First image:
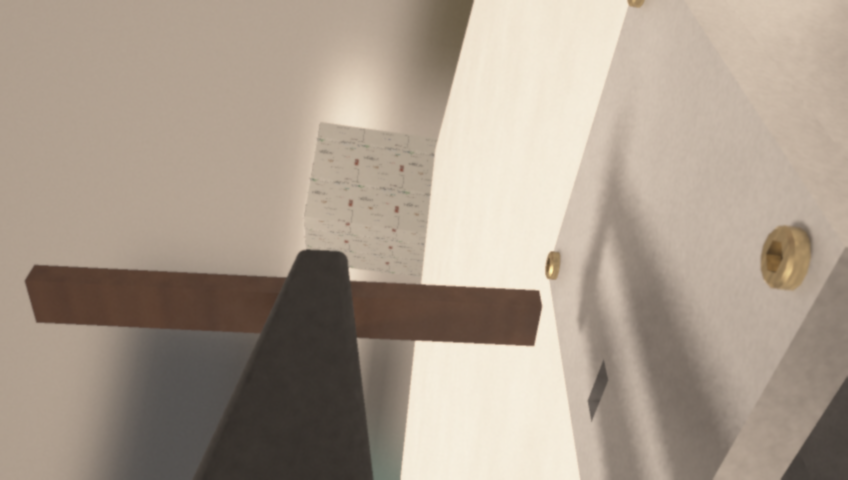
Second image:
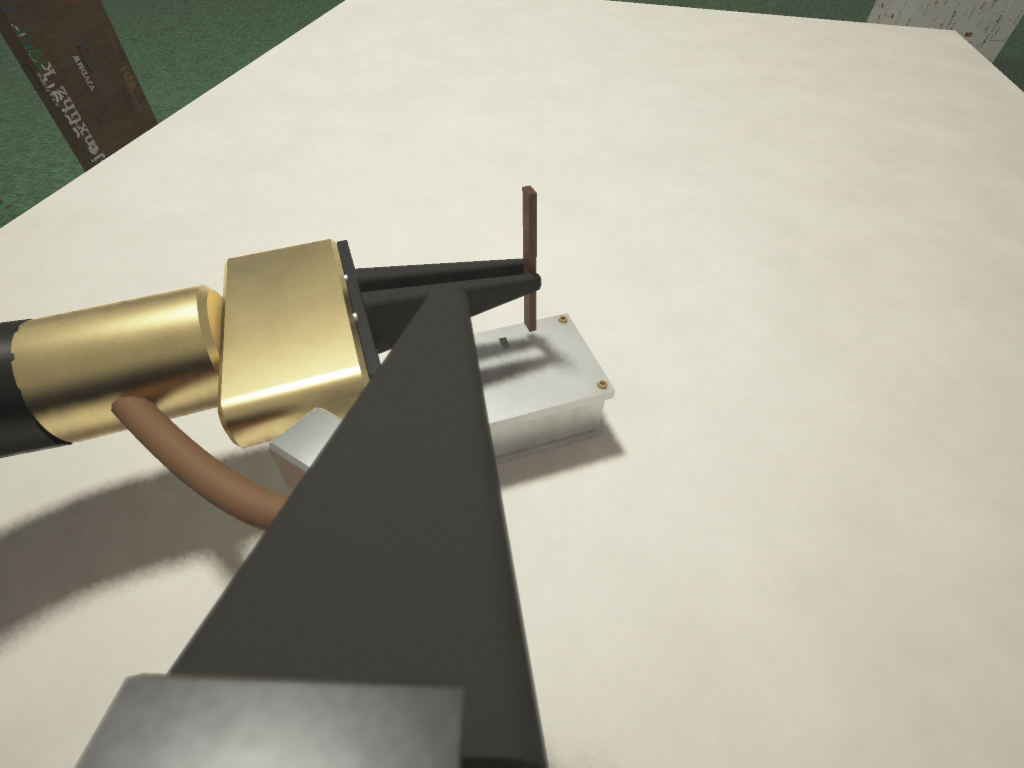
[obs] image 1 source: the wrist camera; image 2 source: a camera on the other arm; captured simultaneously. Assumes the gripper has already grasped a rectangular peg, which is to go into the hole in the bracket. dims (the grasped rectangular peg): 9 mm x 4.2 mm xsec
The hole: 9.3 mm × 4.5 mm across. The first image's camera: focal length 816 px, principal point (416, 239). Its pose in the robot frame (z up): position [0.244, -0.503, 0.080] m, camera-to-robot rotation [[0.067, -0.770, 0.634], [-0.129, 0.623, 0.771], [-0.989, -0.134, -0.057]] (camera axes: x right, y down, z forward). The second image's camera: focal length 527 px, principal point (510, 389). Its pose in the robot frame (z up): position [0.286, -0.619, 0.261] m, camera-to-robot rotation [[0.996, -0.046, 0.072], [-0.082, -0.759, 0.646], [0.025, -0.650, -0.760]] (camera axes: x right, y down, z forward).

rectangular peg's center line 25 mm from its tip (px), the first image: (388, 311)
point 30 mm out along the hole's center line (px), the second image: (505, 303)
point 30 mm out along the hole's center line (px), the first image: (401, 366)
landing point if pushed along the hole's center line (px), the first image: (582, 324)
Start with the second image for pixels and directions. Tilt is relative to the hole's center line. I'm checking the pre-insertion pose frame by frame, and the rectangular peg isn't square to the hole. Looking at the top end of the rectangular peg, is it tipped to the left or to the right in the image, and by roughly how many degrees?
To the left, about 3°
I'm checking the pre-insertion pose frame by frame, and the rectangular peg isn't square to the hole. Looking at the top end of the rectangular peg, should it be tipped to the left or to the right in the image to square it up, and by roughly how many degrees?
To the right, about 3°
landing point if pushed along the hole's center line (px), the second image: (529, 336)
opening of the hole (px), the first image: (597, 390)
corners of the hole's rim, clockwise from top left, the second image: (498, 338), (505, 337), (510, 347), (503, 349)
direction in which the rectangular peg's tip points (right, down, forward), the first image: [1.00, 0.05, 0.04]
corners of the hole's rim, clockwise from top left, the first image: (603, 358), (608, 380), (591, 422), (587, 400)
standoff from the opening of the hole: 7.7 mm
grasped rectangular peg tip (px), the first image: (537, 318)
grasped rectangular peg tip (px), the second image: (530, 326)
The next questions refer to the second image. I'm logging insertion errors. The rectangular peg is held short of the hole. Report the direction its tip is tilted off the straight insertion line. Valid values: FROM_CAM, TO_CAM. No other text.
TO_CAM
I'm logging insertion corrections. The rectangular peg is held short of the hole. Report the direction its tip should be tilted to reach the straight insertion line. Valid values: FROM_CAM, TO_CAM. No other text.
FROM_CAM
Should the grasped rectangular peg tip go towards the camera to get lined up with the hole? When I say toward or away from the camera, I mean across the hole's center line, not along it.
yes
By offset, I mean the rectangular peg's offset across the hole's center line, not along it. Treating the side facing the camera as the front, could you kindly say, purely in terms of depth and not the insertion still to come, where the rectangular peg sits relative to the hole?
Behind it
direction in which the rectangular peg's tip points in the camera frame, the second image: [0.03, 0.70, 0.72]
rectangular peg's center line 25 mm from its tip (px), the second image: (530, 291)
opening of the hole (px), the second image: (504, 343)
